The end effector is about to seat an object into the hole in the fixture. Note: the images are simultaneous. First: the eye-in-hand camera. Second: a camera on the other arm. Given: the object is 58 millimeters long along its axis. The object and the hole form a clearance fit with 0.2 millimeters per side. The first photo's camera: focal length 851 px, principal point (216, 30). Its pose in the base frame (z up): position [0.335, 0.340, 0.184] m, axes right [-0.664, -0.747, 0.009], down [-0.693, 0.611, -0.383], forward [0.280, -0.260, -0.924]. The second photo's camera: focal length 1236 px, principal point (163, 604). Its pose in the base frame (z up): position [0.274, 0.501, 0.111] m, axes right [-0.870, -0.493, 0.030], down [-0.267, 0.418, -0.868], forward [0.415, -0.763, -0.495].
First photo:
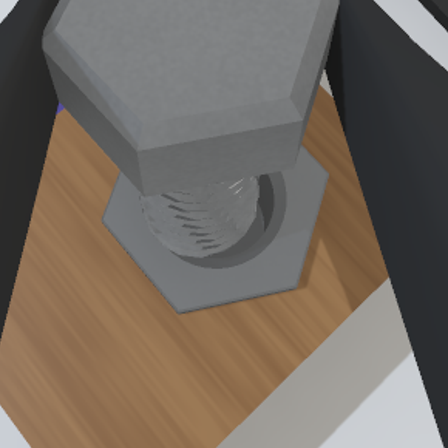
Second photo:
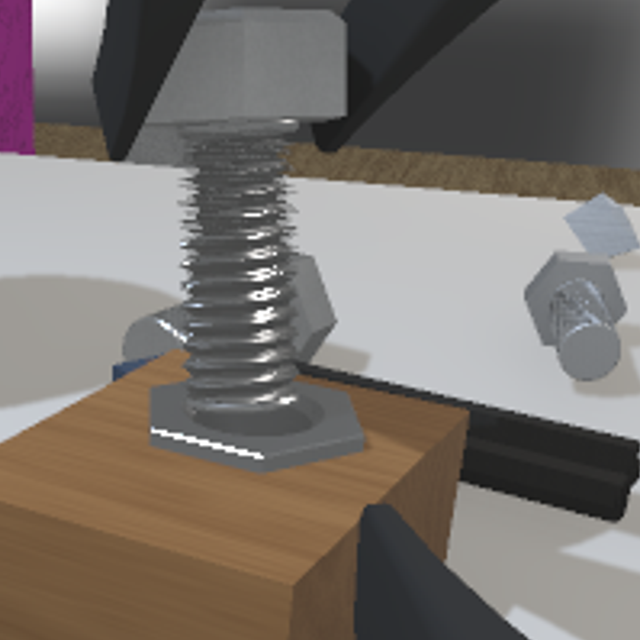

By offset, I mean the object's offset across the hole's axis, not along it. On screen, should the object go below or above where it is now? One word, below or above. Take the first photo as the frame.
above
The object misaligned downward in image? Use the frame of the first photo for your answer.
Yes
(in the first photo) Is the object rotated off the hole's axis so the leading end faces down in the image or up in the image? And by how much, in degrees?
Down, 11°
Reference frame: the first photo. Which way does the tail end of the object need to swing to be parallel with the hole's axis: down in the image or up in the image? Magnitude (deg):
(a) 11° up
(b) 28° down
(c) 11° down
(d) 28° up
c
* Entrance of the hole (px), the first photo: (216, 196)
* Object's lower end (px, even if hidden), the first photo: (199, 202)
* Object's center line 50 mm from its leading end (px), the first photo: (194, 45)
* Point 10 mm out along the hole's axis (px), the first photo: (217, 183)
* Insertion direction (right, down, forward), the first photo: [-0.01, 0.38, 0.92]
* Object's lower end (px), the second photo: (241, 403)
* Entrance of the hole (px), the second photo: (253, 409)
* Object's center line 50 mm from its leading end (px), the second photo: (236, 79)
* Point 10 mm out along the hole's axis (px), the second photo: (257, 352)
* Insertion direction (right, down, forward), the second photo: [-0.03, 0.87, 0.49]
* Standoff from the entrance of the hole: 1.9 mm
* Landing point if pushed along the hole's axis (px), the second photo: (240, 414)
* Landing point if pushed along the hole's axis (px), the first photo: (199, 204)
